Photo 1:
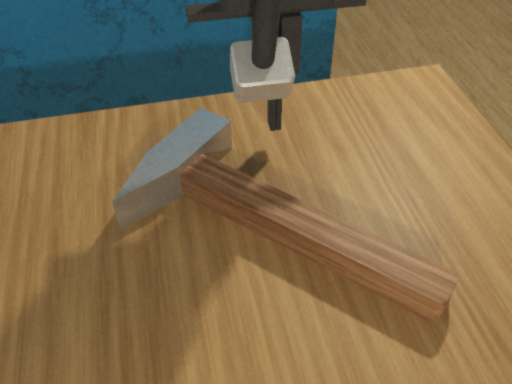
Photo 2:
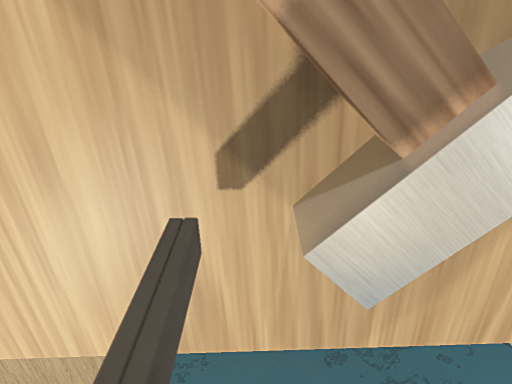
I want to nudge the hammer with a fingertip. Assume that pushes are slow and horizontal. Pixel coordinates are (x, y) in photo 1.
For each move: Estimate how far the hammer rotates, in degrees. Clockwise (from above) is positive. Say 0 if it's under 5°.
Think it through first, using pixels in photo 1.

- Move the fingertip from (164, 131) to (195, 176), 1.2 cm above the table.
Center of mass: (192, 166)
Looking along the push, its line passes 0.1 cm right of the center of mass.
That leaves almost no lever to turn it.
Answer: 0
